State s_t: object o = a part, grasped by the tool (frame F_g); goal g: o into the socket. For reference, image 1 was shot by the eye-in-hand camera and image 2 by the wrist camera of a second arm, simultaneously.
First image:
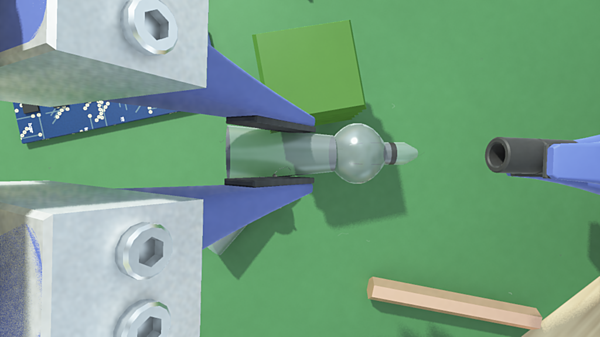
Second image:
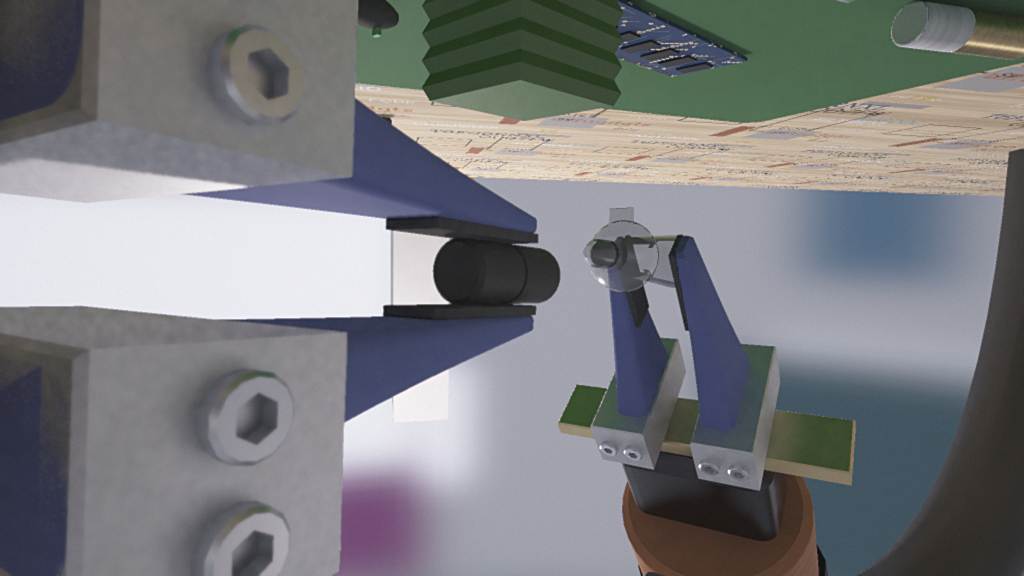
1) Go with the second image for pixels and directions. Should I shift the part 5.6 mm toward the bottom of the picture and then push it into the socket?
Yes. It's already straight, so go ahead.
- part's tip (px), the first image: x=415, y=153
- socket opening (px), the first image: x=495, y=154
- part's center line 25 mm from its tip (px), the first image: x=330, y=153
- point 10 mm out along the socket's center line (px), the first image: x=463, y=153
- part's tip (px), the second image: x=588, y=252
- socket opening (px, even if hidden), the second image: x=537, y=275
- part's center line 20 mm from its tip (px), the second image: x=627, y=256
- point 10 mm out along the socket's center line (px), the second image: x=562, y=277
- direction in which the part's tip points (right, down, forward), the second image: [-0.56, 0.00, -0.83]
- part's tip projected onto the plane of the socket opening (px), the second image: x=539, y=245
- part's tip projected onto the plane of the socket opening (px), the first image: x=482, y=155
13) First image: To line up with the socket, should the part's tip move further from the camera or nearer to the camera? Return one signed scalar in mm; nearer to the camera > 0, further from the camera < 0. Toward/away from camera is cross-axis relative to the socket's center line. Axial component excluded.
5.6
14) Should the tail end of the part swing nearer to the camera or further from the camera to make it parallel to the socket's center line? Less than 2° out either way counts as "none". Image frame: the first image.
none
